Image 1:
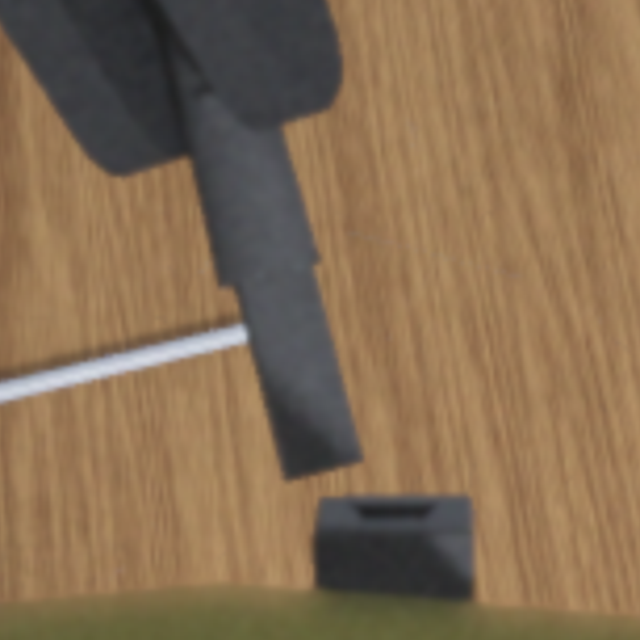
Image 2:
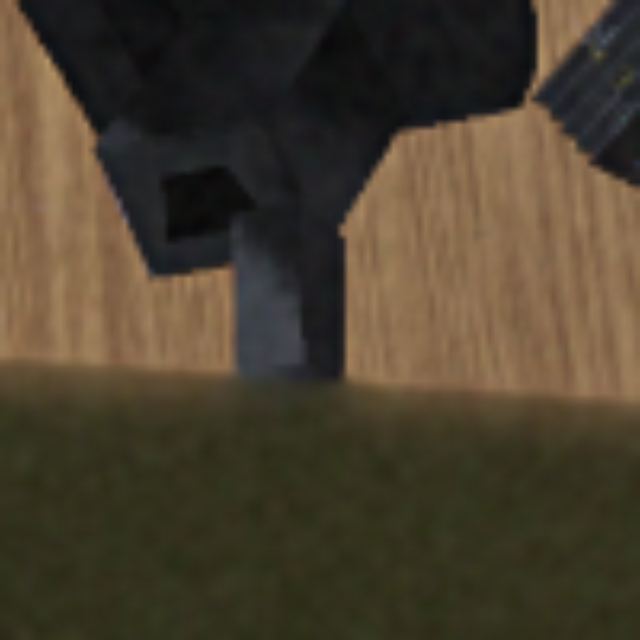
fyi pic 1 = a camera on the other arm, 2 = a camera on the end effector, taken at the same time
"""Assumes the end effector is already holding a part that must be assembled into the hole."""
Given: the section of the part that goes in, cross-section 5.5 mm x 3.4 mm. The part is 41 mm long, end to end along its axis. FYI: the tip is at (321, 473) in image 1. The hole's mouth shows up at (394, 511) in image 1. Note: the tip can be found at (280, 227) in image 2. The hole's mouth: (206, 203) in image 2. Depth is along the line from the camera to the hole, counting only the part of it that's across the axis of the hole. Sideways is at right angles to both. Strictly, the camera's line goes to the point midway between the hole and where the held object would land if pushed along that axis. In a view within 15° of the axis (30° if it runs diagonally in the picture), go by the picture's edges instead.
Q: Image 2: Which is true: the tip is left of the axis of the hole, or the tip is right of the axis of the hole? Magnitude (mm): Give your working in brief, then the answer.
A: Tip at (280, 227), hole at (206, 203)
Gap along the axis ≈ 2.3 mm
Pushed straight in, it lands at (295, 203)
Its miss has a component of 74.6 px right
Scale that way ≈ 19.81 px/mm
Offset = 74.6 / 19.81 = 3.8 mm
=> Right, 3.8 mm

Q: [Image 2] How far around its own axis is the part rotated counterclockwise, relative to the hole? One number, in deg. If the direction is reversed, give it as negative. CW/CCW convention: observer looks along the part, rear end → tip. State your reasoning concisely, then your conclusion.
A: Across its tip, its midline runs from (230, 241) to (331, 212)
Matched to the hole, that would run from (231, 243) to (330, 210)
So it's rolled about 3° clockwise
=> -3

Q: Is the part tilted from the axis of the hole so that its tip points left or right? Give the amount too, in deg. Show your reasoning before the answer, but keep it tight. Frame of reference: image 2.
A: Tip at (280, 227)
10 mm back along its center line: (280, 365)
If it were straight, that would be at (211, 335)
The difference has a component of 74.0 px right
At about 21.01 px/mm, that's 74.0 / 21.01 = 3.5 mm
Its rear end leans asin(3.5 / 10) = 20° that way, so its tip points left
=> Left, 20°

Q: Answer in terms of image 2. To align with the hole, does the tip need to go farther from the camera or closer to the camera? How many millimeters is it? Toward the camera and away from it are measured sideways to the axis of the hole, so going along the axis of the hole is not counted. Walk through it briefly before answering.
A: Image 2: tip at (280, 227), hole at (206, 203)
Image 1: tip at (321, 473), hole at (394, 511)
Let g be the gap along the axis, d the offset away from image 2's camera, and s the offset to the right in image 2
s ≈ 3.8 mm
In image 2 it looks -1.1 mm out along the axis: 0.61 g + 0.79 d - 0.01 s = -1.1
In image 1 it looks 2.5 mm out along the axis: 0.96 g + 0.18 d + 0.23 s = 2.5
Solving: g = 2.3 mm, d = -3.1 mm
=> Farther, 3.1 mm
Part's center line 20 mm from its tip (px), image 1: (244, 176)
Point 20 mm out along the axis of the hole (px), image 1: (390, 206)
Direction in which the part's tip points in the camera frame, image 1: [0.25, 0.97, -0.01]
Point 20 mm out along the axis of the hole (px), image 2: (58, 423)
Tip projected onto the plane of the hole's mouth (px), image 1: (321, 507)

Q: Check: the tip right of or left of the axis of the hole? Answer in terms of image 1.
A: Left

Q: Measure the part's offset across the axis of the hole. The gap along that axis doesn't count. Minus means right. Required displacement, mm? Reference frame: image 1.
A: -4.8 mm
